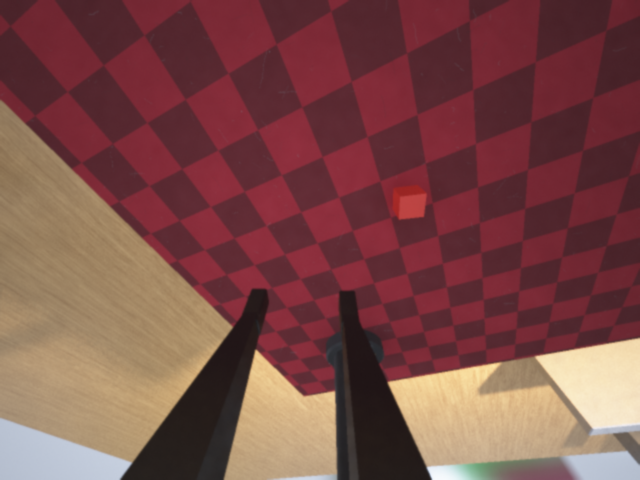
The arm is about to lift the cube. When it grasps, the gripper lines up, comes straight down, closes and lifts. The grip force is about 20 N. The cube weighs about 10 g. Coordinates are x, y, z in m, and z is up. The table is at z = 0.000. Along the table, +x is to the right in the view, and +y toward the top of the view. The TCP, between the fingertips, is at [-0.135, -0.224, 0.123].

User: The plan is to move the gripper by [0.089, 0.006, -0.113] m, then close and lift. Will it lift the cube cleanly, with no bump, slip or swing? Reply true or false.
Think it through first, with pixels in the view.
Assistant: Open fingertips: [386, 203] and [427, 203]
Their height above the table: 0.011 m
Way in: clear.
The fingers overlap it by 0.012 m from their tips.
Width at the pads: 0.023 m
Once gripped, the pads press on it about 5° from head-on.
Weight: about 10 g
Center of mass: [408, 201], 0.002 m horizontally from the middle of where it's gripped
The pads can hold that.
Answer: true
